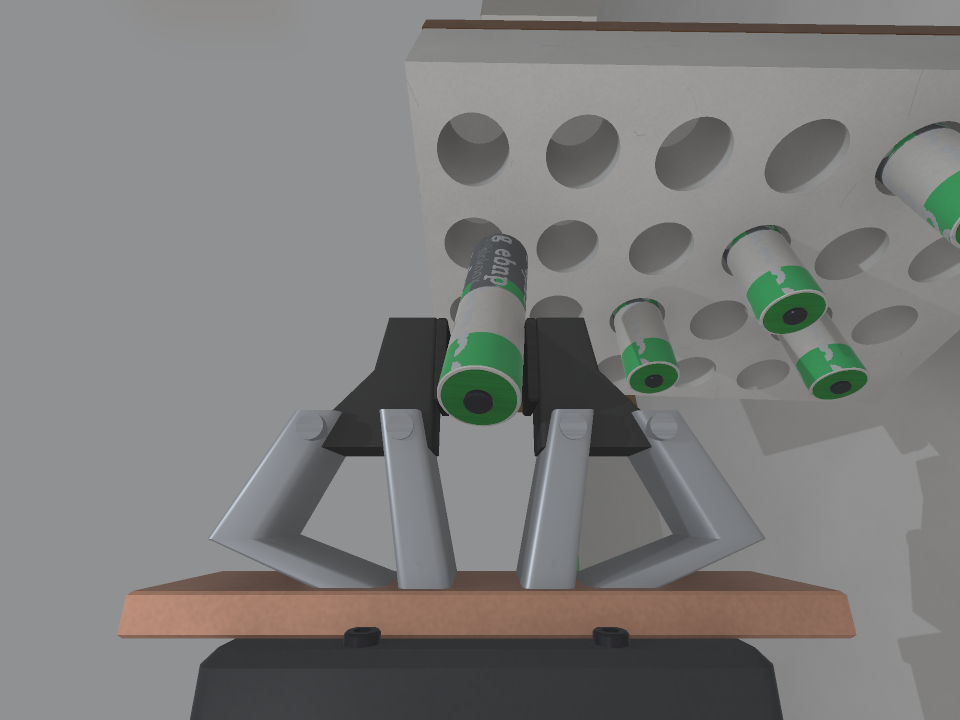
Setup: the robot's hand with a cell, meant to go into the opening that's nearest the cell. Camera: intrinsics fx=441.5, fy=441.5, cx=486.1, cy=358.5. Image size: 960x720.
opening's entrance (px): (475, 245)
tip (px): (499, 259)
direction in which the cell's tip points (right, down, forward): [0.09, -0.64, 0.76]
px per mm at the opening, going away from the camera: 3.1
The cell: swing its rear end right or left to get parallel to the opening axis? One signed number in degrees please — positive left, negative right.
-3
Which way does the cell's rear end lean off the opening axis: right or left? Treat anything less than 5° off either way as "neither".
neither
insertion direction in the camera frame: [0.04, -0.74, 0.67]
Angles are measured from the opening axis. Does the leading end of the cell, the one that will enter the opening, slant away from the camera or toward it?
away
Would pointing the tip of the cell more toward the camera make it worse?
No
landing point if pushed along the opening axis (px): (500, 235)
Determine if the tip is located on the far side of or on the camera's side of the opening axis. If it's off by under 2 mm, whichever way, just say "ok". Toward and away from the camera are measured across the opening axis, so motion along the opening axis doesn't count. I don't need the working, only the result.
camera's side
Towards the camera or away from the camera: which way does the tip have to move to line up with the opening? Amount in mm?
away, 3.8 mm
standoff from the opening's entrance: 11.2 mm
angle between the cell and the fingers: 31°
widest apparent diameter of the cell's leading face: 56 px
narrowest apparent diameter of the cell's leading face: 51 px
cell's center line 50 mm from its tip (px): (478, 399)
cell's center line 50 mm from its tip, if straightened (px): (493, 426)
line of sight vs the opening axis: 34°
